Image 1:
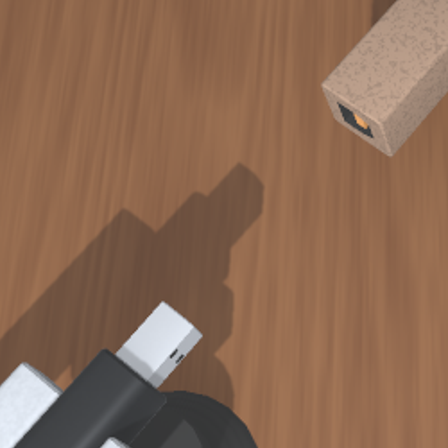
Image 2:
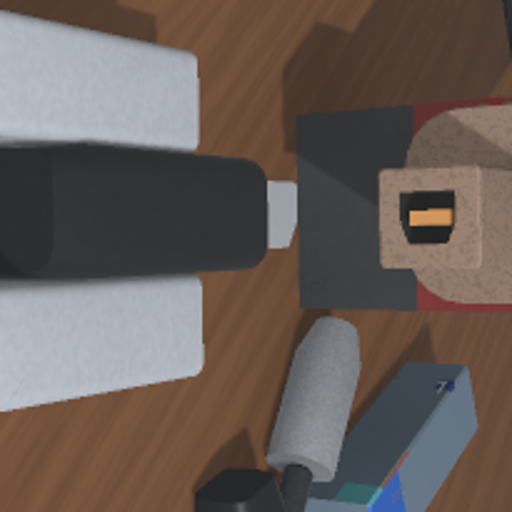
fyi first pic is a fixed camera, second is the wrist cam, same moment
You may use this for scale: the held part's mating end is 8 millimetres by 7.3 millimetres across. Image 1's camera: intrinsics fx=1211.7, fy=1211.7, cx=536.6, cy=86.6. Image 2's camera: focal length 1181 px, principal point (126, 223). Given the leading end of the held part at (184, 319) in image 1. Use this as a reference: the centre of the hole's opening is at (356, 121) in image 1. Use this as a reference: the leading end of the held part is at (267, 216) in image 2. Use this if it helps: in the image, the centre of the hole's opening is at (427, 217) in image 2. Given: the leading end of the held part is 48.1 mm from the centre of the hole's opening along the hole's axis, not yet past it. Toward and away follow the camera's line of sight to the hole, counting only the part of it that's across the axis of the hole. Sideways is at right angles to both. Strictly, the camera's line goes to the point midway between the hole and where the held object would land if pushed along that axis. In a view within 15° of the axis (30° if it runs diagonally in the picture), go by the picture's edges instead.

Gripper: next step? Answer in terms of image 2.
It's lined up and straight, so slide it straight in.
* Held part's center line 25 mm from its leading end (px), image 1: (83, 434)
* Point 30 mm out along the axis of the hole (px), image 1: (251, 240)
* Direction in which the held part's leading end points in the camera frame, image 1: [0.59, -0.72, 0.36]
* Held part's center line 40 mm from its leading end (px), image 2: (44, 212)
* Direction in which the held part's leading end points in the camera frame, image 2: [0.59, 0.00, 0.81]
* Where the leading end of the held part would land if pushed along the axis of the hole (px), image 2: (426, 218)
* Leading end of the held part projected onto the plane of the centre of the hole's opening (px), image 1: (356, 122)

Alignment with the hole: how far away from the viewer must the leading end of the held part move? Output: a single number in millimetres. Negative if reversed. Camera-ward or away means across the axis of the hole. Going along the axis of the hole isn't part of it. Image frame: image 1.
0.0

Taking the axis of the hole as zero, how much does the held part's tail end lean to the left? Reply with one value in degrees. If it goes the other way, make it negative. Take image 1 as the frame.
0
